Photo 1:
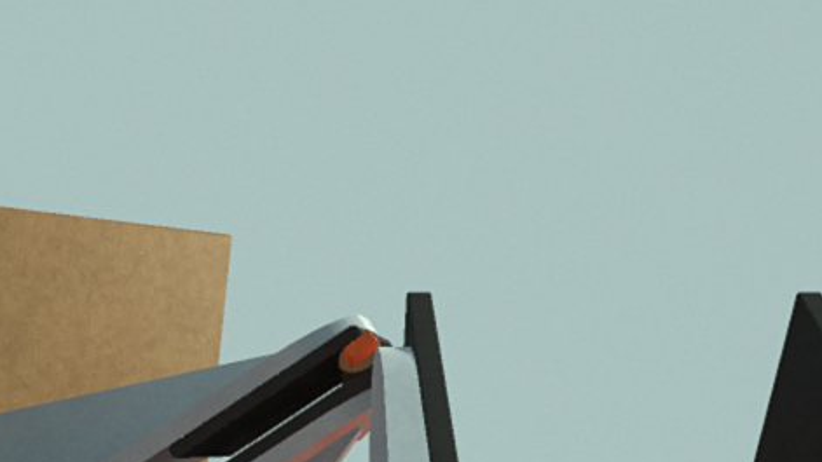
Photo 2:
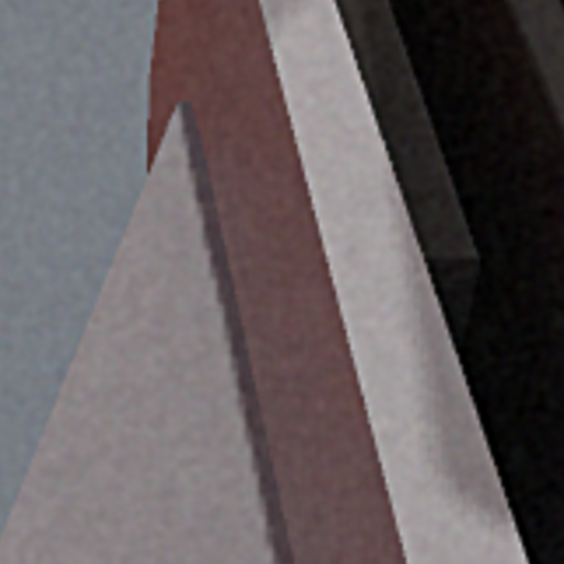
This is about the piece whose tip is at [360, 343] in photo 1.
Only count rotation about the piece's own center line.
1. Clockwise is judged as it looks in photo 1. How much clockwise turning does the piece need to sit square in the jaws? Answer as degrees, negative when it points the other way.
5.6
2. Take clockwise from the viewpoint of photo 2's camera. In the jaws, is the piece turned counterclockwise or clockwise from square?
clockwise
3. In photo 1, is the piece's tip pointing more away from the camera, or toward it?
toward
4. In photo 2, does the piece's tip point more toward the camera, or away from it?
away
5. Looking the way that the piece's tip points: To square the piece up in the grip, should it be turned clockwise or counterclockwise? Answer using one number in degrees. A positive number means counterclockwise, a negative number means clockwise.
5.6
